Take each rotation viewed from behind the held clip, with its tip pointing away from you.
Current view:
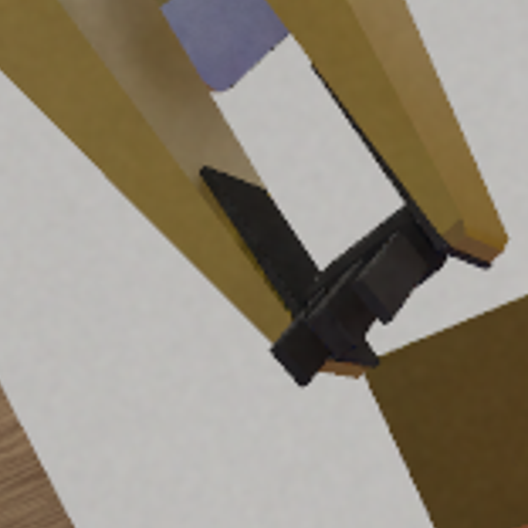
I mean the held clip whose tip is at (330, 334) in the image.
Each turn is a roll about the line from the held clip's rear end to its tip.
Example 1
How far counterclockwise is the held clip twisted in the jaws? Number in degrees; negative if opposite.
4
